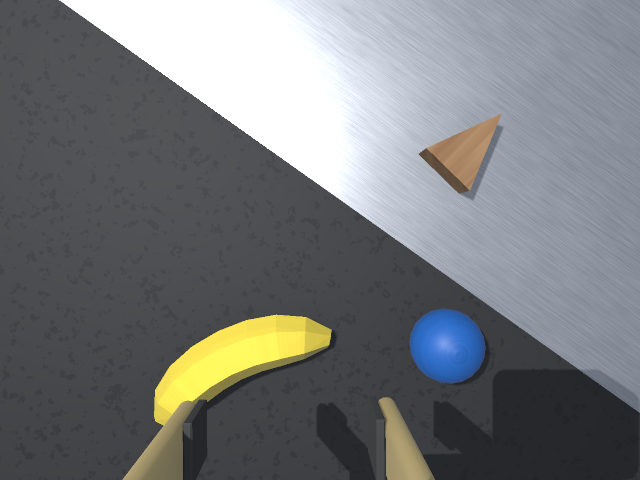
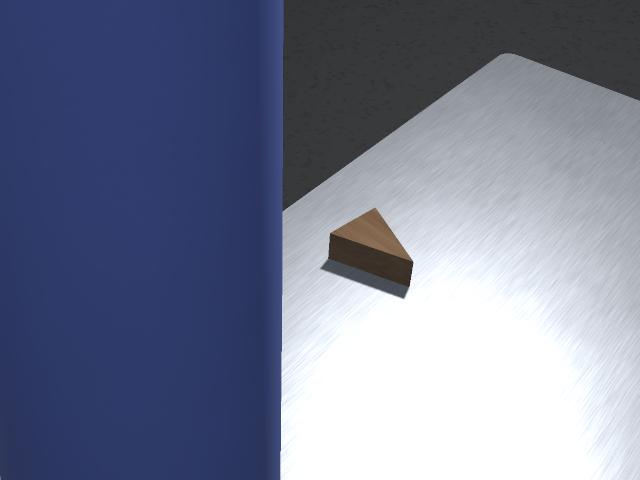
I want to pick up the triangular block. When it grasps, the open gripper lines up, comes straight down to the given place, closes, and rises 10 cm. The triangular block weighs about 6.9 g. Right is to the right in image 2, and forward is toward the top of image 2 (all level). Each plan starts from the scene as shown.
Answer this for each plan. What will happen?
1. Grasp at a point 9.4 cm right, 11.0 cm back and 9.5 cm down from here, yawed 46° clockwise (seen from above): The fingers miss it, and close on air.
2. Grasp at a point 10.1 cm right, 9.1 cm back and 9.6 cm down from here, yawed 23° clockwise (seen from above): A finger catches its edge, and pushes it aside.
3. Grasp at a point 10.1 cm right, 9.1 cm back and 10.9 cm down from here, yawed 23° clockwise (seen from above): It's held firmly, and lifts cleanly.
